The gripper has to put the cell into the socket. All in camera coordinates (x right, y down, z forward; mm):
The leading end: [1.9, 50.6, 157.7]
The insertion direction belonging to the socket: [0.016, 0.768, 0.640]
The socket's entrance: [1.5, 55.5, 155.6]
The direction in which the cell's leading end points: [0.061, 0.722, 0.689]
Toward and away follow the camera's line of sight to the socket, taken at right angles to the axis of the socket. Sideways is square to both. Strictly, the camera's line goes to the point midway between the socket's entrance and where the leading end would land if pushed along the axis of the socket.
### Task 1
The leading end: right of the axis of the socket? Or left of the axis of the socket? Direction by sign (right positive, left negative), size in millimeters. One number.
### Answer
0.4

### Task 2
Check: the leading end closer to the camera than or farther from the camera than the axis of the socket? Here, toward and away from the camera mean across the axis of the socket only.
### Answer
Farther

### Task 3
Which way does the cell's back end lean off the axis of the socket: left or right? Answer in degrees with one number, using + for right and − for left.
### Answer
-3

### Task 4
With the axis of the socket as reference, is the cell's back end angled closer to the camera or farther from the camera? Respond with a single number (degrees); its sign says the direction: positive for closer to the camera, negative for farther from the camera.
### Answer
4
